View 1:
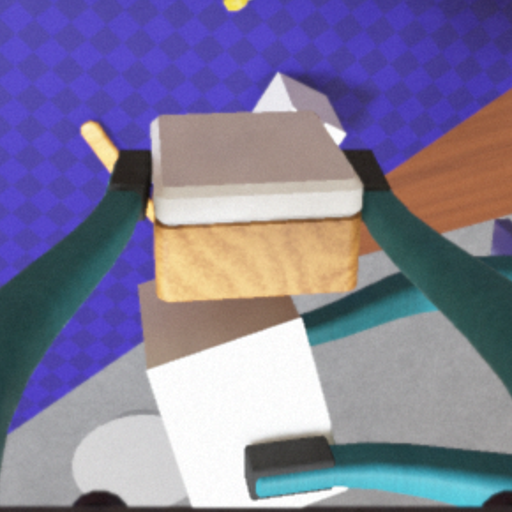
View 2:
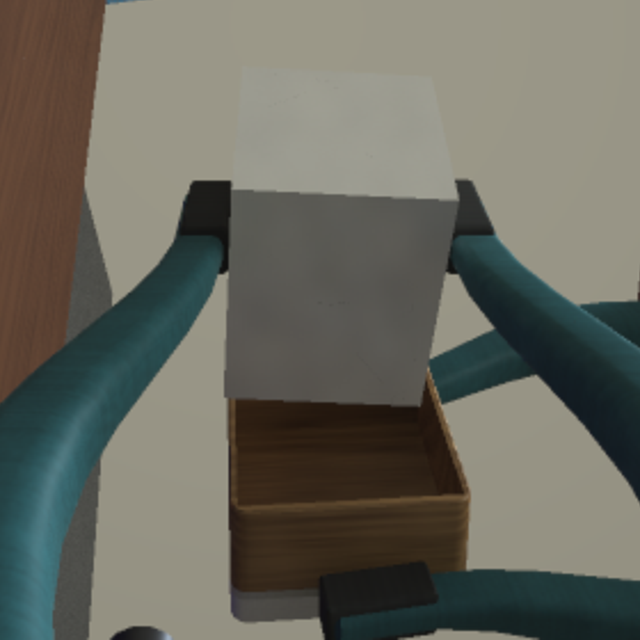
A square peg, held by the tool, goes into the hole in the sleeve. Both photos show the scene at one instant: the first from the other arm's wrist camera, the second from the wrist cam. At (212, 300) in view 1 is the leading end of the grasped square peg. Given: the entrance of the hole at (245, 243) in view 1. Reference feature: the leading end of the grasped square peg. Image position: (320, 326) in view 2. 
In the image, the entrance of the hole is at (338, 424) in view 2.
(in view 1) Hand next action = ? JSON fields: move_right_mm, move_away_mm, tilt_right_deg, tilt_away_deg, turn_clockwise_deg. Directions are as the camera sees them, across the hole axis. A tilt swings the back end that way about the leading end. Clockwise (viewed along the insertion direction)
{"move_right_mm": 7.5, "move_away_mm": -1.9, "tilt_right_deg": -15, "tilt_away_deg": 1, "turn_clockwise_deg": -4}
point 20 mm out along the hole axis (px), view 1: (244, 320)
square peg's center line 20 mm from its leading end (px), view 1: (234, 371)
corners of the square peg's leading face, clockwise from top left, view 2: (234, 257), (401, 265), (420, 406), (223, 398)
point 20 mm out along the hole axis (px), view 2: (340, 329)
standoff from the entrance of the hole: 0.016 m
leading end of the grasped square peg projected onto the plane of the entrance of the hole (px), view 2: (319, 400)
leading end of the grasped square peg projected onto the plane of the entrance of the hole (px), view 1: (212, 238)

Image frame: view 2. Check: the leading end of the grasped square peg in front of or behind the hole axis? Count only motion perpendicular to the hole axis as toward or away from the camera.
behind

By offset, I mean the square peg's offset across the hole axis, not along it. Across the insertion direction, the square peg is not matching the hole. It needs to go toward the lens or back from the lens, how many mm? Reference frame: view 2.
Toward the lens, 7 mm.
